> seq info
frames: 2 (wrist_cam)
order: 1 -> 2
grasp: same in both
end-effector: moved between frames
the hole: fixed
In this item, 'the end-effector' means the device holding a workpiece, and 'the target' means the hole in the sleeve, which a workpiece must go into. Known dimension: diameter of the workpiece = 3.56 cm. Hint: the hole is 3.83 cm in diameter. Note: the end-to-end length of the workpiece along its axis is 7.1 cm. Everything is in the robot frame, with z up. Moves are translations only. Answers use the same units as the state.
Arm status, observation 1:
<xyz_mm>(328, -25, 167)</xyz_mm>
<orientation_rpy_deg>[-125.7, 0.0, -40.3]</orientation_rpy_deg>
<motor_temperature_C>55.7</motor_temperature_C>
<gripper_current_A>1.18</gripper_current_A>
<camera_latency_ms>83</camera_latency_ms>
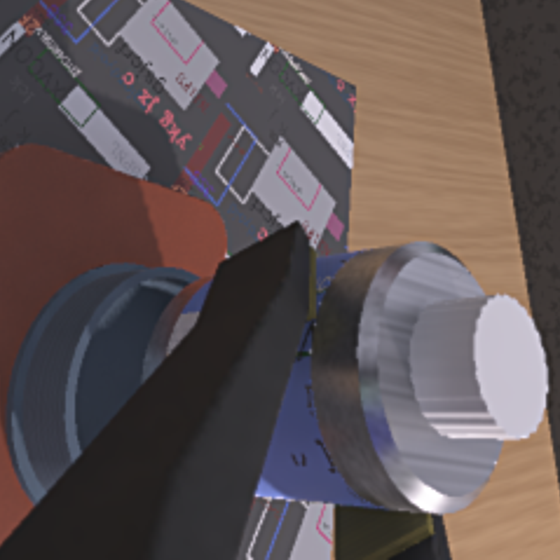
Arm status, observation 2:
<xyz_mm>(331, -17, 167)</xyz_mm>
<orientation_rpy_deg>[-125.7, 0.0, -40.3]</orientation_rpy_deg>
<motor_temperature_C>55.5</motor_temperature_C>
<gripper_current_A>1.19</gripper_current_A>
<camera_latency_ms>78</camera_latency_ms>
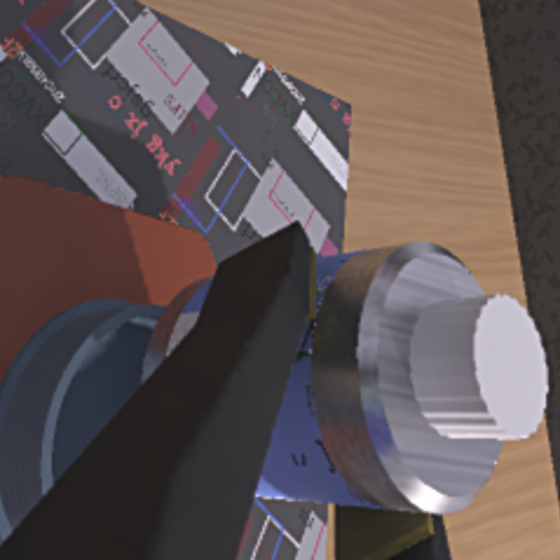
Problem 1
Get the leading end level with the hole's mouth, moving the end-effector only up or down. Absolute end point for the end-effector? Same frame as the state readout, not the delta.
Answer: (331, -17, 161)
